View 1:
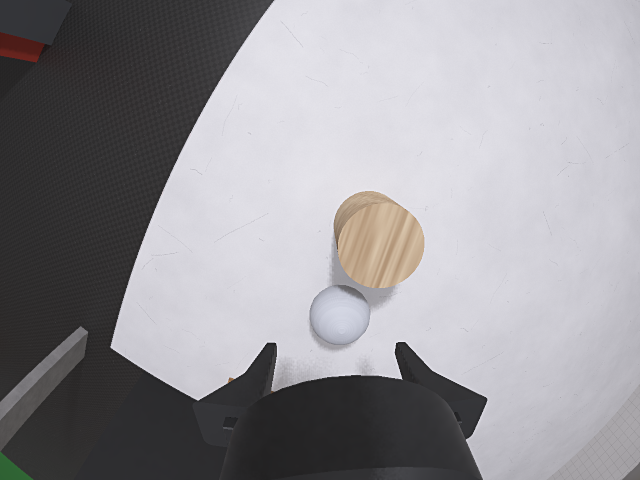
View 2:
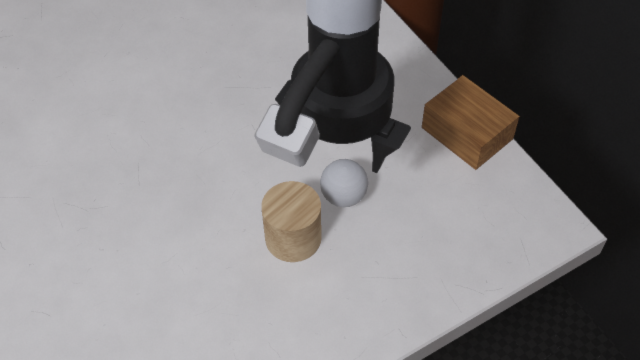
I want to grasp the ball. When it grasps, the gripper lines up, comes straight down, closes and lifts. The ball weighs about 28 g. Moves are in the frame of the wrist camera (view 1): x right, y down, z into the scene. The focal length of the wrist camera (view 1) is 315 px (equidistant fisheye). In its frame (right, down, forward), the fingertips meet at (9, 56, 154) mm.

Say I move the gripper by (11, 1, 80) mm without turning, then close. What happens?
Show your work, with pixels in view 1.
Open fingertips: (305, 314) and (384, 314)
Their height above the table: 17 mm
Way in: clear.
The fingers overlap it by 28 mm from their tips.
Width at the pads: 43 mm
Once gripped, the pads press on it head-on.
Weight: about 28 g
Center of mass: (339, 314), 3 mm horizontally from the middle of where it's gripped
The pads can hold that.
Answer: It's held firmly, and lifts cleanly.
